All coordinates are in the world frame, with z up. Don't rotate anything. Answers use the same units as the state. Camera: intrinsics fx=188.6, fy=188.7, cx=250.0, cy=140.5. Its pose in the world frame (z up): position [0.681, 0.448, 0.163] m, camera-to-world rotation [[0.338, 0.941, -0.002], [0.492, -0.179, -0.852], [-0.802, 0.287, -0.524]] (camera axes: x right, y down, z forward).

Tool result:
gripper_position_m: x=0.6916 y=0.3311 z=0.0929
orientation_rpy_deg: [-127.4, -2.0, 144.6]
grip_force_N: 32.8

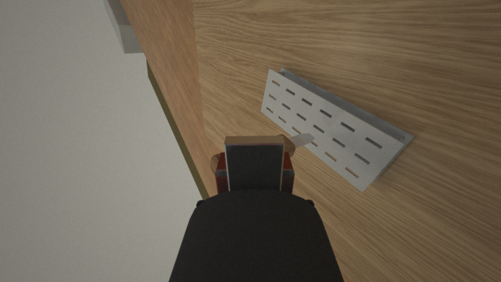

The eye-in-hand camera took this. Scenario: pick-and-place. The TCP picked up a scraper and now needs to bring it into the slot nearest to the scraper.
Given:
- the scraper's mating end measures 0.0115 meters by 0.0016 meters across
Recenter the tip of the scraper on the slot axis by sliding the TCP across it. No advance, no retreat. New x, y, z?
x=0.6883 y=0.3278 z=0.0929
